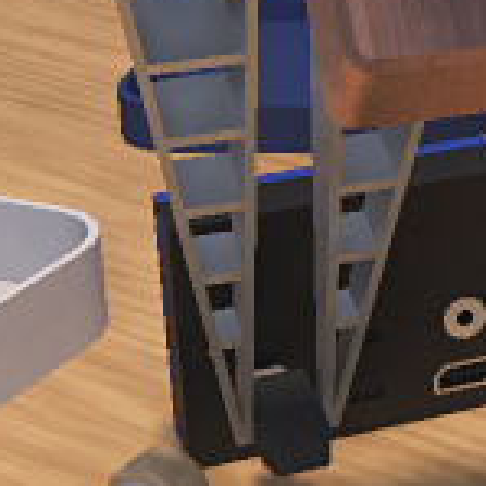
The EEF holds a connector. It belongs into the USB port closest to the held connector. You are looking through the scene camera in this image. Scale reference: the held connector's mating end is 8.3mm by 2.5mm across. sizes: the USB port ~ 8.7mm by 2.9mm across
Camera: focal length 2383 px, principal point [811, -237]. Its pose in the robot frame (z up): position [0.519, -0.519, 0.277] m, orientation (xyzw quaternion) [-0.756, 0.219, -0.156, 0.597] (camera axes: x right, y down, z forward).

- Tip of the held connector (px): [265, 373]
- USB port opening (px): [258, 360]
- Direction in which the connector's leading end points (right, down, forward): [-0.42, -0.28, 0.86]
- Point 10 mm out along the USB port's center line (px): [266, 380]
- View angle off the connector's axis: 33°
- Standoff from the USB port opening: 8.2 mm
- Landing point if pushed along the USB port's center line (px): [258, 357]
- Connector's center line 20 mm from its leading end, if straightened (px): [283, 414]
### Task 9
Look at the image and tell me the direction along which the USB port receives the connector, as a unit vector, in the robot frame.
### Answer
[0.14, 0.99, 0.00]
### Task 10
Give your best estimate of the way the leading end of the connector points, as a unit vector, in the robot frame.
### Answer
[0.11, 0.99, 0.08]
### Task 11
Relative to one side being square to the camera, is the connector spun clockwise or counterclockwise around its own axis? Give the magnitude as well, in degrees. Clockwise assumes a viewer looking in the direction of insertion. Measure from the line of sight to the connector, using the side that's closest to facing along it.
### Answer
18° clockwise
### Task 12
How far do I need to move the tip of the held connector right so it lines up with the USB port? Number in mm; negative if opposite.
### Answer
-0.4
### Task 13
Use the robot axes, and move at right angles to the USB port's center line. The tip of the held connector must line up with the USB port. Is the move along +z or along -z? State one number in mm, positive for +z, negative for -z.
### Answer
-0.9
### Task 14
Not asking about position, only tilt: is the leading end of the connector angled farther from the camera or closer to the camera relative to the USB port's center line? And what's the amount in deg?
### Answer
5° closer
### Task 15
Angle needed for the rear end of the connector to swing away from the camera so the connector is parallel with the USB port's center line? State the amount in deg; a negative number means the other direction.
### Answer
-5
